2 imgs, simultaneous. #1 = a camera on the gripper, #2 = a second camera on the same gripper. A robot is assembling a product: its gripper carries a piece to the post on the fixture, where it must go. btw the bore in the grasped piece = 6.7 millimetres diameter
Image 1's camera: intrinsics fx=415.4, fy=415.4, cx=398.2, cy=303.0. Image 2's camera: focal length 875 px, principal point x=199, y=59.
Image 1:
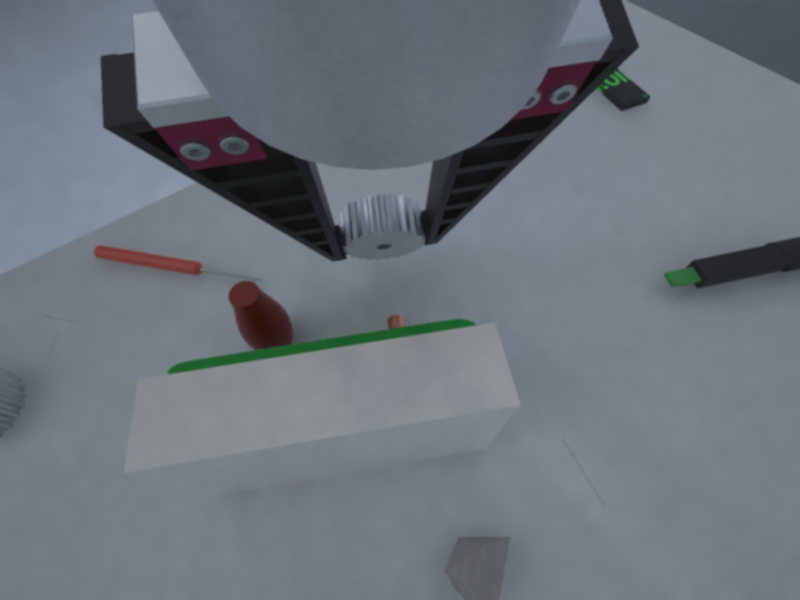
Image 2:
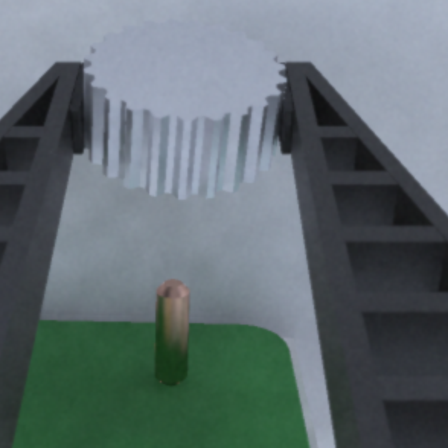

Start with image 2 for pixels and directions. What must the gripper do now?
Tilt the piece's back end 2.5° to the left and 18.0° further from the camera, pivoting on its leading end. Move the piece 0.6 mm to the left and 5.3 mm further from the camera. Then slide it straight on.
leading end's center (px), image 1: x=384, y=246
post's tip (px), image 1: x=394, y=316
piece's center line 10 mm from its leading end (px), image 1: x=381, y=224
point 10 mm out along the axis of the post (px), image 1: x=390, y=294
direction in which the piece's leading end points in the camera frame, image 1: [0.12, 0.97, -0.20]
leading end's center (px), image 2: x=180, y=138
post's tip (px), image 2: x=173, y=282
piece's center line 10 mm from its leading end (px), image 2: x=183, y=90
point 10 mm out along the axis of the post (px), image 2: x=174, y=233
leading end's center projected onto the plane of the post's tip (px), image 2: x=176, y=295
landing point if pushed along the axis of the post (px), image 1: x=395, y=309
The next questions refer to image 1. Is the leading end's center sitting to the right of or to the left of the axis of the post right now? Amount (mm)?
0.9 mm right
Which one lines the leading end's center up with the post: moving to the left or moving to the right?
left
